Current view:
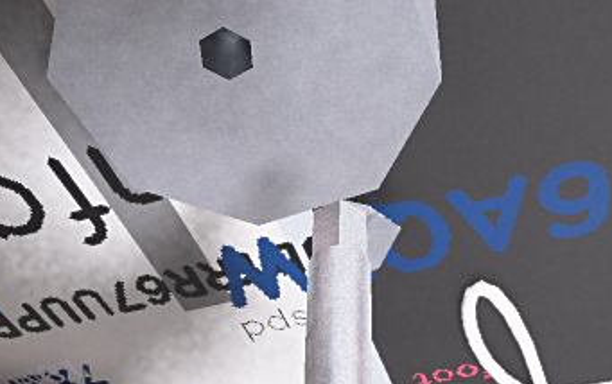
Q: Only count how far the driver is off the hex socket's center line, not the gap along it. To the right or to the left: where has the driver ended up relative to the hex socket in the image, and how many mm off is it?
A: To the right, 20.2 mm
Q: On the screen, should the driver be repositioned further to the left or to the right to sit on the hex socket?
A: It should be repositioned further to the left.
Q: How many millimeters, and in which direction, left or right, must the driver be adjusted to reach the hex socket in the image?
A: 20.2 mm, left
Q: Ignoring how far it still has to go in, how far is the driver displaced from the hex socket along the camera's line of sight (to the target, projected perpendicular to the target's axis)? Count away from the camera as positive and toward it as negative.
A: +1.9 mm
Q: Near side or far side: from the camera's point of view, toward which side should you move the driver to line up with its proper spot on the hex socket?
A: Near side
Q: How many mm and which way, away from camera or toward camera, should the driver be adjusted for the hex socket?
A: 1.9 mm toward the camera.
